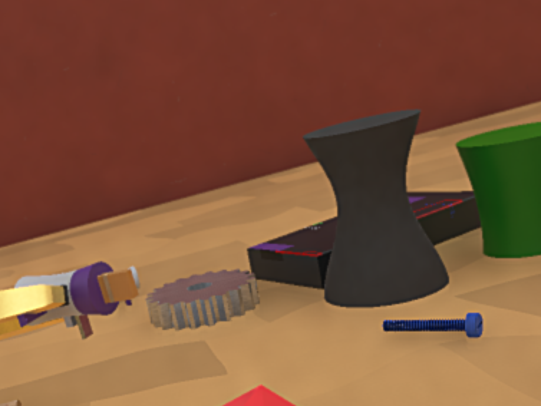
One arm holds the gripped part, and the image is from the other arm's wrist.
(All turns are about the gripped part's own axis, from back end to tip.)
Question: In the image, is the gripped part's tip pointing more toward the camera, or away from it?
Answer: toward

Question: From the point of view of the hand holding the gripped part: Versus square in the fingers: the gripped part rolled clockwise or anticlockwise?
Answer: clockwise

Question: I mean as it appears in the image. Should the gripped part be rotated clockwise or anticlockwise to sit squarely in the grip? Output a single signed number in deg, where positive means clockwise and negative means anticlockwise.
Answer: +20

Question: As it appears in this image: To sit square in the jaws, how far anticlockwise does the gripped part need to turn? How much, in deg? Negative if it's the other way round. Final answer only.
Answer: -20

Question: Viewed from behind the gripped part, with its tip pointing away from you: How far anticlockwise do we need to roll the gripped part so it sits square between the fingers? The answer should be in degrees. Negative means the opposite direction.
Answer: +20
